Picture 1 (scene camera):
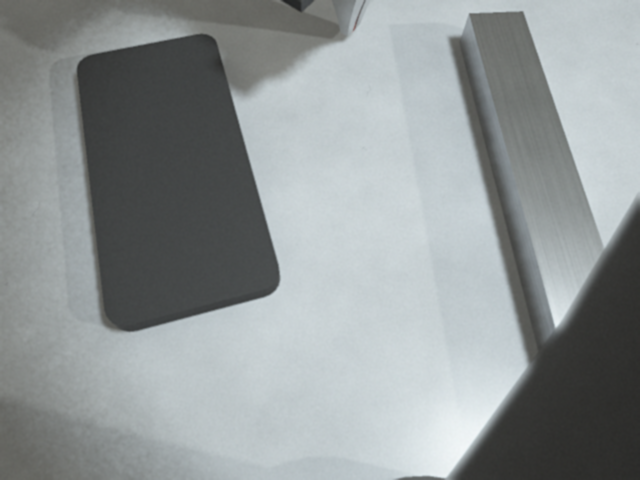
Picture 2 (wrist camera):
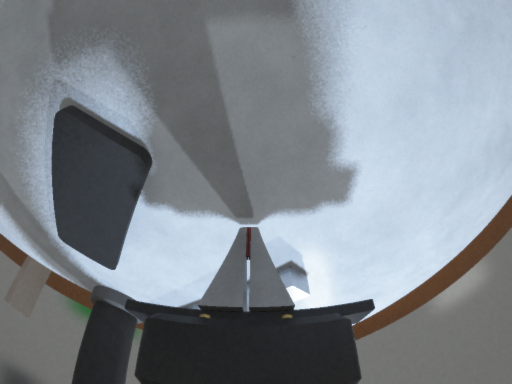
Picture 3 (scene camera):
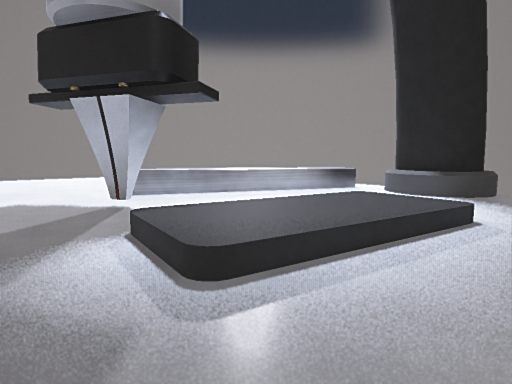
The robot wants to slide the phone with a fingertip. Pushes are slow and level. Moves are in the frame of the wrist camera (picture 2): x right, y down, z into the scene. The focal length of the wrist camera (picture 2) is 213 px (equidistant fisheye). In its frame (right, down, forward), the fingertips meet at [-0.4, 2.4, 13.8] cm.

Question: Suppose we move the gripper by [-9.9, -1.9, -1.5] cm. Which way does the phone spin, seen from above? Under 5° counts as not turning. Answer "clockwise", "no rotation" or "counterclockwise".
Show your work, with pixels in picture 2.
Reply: The push goes from [249, 228] to [106, 199].
In picture 2, it goes mostly left.
The center of mass is at [88, 209].
The push's line passes above the center of mass.
Pushing left, above the center of mass, turns it counterclockwise.
Answer: counterclockwise
